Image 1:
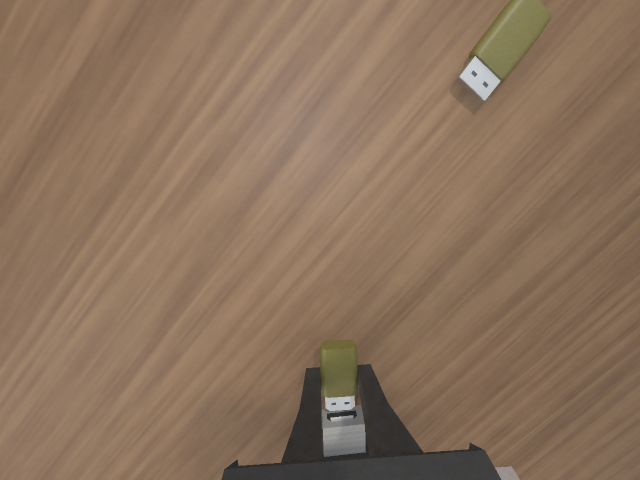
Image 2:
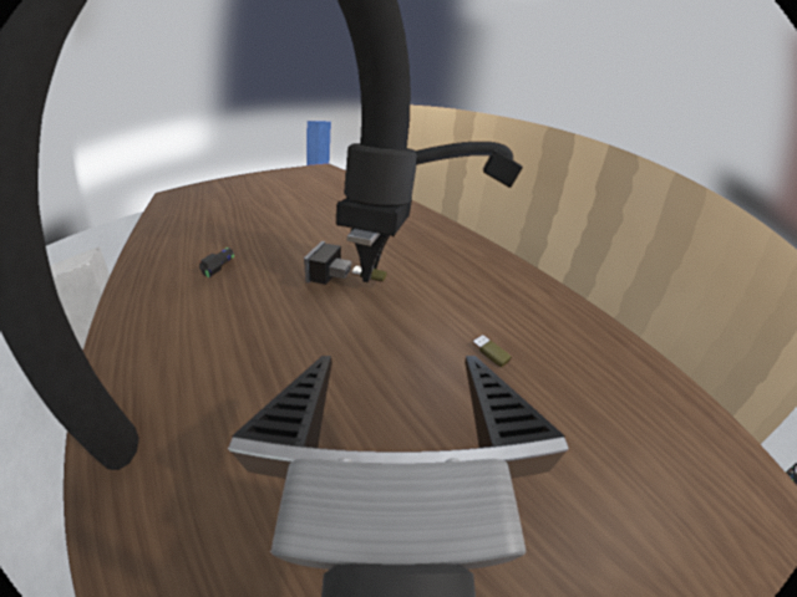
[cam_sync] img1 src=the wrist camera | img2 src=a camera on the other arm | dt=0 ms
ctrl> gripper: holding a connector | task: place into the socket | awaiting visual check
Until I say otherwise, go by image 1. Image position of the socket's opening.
(341, 416)
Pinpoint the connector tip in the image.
(340, 406)
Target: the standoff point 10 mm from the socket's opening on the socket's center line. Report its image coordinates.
(341, 400)
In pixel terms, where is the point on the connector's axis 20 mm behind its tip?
(338, 372)
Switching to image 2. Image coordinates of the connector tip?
(354, 269)
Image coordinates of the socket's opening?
(348, 269)
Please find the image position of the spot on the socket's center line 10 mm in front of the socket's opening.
(356, 271)
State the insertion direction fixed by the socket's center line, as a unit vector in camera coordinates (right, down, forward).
[-0.97, -0.20, 0.12]
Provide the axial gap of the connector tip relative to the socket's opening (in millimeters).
6.9
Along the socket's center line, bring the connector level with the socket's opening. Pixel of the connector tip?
(348, 268)
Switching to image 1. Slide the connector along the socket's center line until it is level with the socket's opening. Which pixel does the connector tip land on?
(340, 417)
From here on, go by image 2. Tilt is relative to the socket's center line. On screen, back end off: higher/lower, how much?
Lower, 1.7°
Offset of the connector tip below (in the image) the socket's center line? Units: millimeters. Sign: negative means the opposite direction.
-1.1
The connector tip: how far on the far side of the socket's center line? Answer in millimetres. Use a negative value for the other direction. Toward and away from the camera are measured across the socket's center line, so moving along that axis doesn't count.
0.1
